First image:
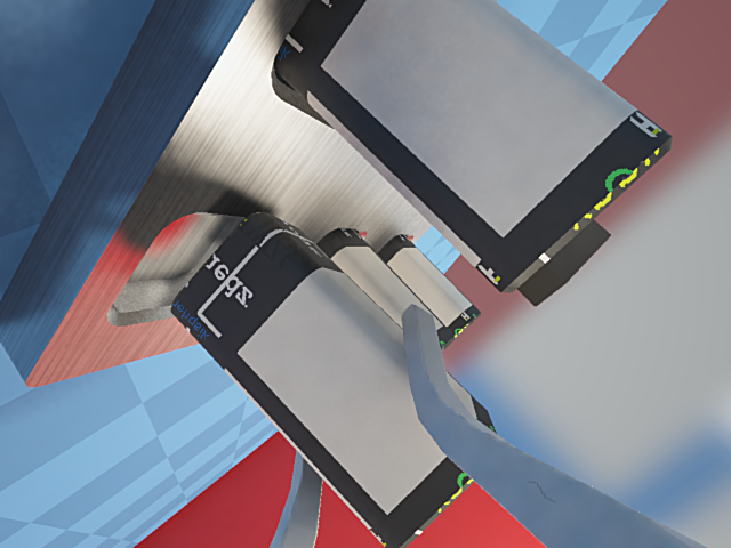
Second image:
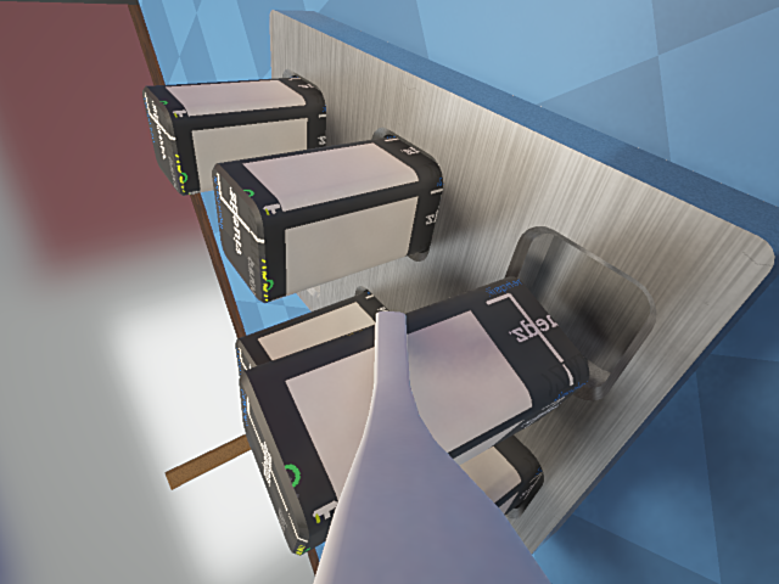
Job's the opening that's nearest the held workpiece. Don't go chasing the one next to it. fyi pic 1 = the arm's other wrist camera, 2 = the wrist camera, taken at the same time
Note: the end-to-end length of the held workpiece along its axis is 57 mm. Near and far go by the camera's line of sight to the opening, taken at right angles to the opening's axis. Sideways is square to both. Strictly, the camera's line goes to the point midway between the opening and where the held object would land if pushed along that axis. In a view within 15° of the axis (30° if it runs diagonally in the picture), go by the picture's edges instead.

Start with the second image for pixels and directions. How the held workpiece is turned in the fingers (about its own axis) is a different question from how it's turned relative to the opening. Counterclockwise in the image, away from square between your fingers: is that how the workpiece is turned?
No
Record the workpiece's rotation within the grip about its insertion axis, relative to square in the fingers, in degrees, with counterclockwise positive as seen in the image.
-21°
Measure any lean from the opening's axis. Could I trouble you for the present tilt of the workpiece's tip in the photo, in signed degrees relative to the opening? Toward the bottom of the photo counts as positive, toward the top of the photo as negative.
+4°
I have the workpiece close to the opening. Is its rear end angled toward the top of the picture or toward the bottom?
Top
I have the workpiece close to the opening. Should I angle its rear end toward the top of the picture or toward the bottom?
Bottom
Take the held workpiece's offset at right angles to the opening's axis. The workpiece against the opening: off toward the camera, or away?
away
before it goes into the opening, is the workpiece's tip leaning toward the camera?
yes
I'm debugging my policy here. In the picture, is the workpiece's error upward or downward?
Downward
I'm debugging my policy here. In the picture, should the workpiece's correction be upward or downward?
Upward
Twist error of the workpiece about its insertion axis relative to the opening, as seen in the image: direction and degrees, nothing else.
clockwise 14°
